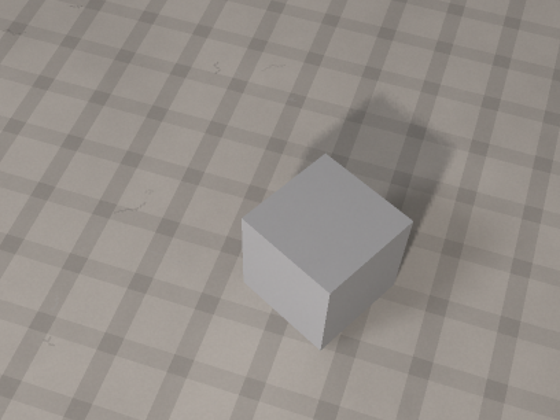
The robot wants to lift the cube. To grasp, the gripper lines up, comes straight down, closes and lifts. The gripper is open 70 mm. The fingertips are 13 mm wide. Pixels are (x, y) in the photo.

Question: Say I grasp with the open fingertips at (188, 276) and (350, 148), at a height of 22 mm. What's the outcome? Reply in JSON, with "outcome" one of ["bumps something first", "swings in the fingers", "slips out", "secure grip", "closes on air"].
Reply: {"outcome": "secure grip"}
